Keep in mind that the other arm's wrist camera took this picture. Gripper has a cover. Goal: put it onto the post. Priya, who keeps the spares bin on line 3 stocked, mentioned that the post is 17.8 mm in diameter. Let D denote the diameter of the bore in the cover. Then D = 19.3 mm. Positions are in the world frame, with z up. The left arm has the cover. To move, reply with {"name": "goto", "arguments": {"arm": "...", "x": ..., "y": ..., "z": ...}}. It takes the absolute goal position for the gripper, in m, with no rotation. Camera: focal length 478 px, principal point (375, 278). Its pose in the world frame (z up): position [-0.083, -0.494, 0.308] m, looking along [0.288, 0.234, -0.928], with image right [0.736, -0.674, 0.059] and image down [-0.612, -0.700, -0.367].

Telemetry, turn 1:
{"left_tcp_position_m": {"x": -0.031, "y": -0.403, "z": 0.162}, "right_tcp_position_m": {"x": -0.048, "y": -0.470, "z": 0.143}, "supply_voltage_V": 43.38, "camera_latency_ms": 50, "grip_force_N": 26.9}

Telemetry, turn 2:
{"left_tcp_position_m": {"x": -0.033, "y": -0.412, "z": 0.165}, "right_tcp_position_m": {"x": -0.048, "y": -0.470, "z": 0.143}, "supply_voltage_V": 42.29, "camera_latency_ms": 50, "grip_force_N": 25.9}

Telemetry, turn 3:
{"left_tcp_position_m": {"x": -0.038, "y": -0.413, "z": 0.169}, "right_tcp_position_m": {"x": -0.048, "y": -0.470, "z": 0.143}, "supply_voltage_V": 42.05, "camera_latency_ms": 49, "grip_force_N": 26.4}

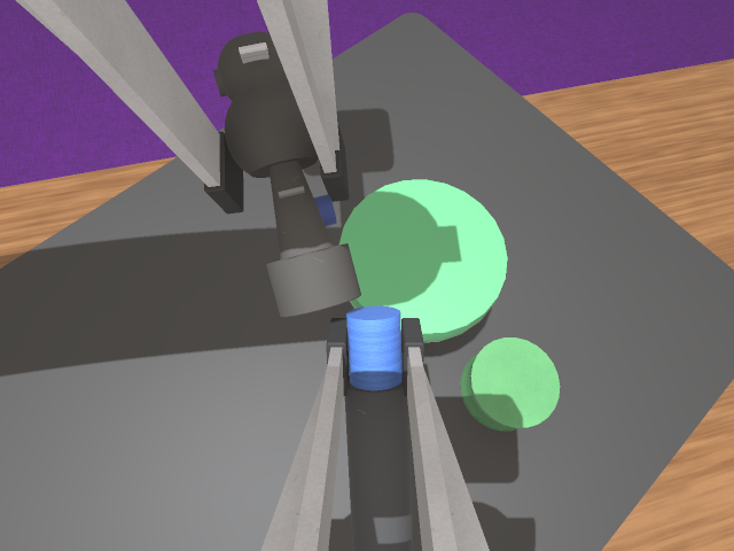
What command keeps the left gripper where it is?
{"name": "goto", "arguments": {"arm": "left", "x": -0.038, "y": -0.413, "z": 0.169}}
